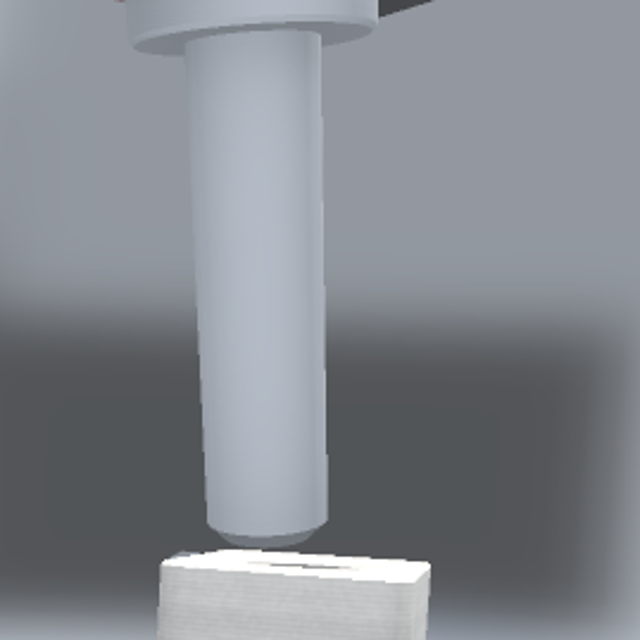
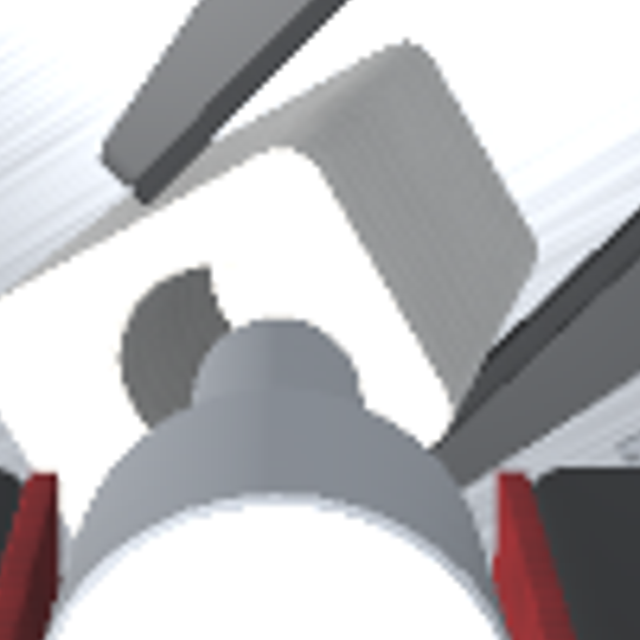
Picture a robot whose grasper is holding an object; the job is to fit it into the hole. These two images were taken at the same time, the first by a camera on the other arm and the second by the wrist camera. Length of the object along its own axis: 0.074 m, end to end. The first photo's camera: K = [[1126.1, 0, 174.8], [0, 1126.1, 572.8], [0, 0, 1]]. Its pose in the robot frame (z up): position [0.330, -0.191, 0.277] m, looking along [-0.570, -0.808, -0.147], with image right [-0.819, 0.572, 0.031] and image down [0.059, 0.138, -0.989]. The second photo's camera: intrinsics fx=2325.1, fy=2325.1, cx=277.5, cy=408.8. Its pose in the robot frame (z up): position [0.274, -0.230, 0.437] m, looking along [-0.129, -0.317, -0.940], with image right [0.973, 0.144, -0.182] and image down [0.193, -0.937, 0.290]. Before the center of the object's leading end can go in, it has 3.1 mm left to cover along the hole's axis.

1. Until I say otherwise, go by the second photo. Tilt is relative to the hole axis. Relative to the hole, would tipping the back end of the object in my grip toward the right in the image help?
No
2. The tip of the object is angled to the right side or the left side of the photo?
It is angled to the left side.
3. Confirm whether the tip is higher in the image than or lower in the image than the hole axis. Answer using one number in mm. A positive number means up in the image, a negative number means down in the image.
-0.6
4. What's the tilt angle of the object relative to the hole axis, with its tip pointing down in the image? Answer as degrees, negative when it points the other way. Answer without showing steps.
6
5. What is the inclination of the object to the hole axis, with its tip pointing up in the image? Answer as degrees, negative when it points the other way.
-6
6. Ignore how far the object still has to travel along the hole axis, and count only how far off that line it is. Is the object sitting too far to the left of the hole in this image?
No
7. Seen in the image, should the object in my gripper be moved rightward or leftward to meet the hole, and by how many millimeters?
Leftward, 5.9 mm
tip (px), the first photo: (267, 535)
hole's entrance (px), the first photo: (304, 562)
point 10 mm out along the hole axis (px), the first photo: (309, 476)
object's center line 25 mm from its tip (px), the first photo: (260, 306)
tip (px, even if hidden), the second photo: (278, 395)
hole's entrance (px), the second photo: (217, 370)
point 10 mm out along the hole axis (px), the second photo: (182, 409)
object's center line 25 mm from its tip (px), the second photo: (278, 476)
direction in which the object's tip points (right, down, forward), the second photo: [0.00, -0.23, 0.97]
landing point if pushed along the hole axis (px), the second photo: (287, 382)
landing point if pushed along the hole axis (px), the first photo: (265, 562)
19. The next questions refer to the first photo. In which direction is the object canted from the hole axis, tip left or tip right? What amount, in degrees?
5° right
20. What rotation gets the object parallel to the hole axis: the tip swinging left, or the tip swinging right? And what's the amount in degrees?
5° left
